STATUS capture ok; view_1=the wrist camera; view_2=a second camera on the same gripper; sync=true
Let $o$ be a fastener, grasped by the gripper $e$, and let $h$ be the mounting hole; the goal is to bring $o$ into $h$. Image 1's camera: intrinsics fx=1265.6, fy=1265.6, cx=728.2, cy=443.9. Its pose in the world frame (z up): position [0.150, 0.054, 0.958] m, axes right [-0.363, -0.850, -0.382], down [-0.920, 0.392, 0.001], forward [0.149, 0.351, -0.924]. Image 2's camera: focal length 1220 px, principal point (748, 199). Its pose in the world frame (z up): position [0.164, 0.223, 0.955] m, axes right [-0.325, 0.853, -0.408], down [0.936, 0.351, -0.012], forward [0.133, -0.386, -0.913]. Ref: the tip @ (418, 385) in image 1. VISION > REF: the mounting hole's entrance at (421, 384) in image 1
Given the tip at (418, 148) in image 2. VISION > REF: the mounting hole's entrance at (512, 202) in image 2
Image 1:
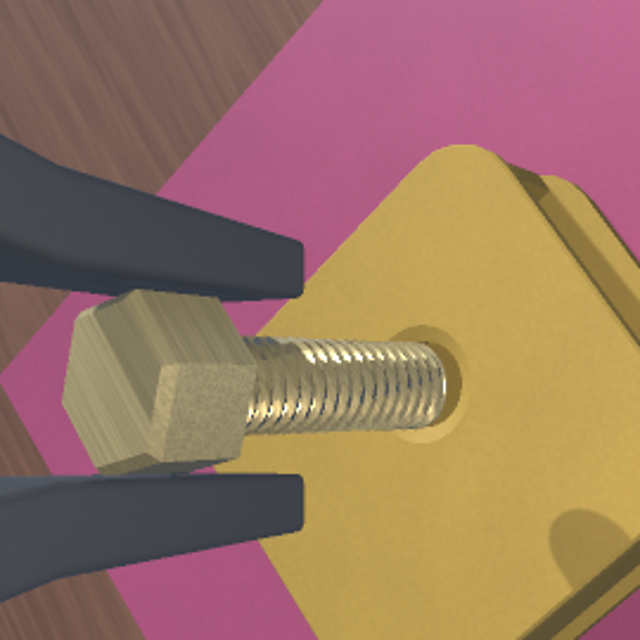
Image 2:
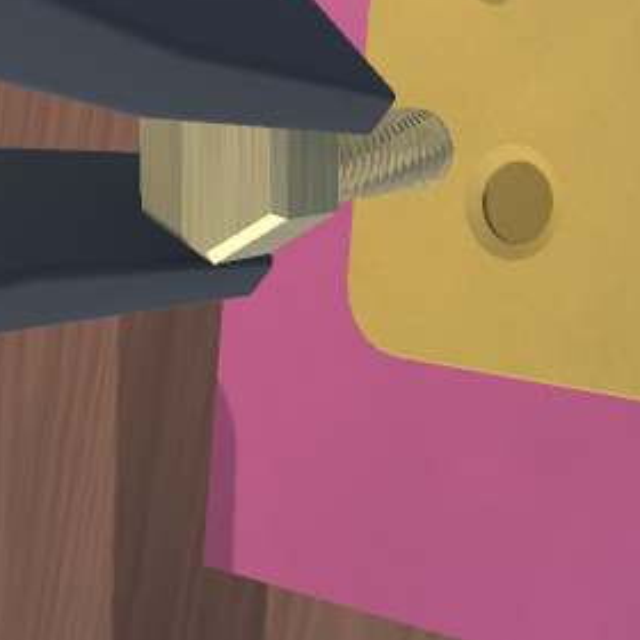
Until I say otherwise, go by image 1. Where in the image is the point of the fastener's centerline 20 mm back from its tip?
(268, 385)
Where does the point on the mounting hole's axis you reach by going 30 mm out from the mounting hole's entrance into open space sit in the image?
(243, 371)
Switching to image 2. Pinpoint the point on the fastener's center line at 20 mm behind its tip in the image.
(316, 157)
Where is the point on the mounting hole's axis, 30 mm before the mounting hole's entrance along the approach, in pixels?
(342, 199)
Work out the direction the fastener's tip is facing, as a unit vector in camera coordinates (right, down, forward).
[0.26, -0.08, 0.96]
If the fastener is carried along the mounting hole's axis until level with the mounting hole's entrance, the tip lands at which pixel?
(478, 153)
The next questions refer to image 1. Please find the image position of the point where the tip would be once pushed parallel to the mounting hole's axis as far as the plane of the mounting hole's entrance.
(476, 389)
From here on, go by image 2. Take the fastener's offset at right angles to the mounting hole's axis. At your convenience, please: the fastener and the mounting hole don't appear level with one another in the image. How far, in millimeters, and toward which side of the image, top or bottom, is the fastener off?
Toward the top, 6.0 mm
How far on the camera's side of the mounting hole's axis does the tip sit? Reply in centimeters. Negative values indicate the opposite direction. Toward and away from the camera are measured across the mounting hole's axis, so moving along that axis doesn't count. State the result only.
-0.56
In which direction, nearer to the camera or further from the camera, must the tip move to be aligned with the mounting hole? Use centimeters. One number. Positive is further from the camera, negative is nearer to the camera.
-0.56
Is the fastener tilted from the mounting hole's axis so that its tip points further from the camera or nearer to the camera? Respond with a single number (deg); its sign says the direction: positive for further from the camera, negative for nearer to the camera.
9.1
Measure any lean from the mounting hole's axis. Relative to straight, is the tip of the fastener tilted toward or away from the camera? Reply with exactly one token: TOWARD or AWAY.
AWAY
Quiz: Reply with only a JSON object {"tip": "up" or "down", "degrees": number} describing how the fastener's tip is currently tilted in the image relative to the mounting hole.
{"tip": "up", "degrees": 5.1}
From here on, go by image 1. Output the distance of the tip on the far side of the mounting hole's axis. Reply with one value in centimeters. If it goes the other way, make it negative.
-0.82
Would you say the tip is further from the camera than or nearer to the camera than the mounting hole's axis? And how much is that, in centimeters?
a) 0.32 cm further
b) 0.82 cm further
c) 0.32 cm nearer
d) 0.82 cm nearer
d
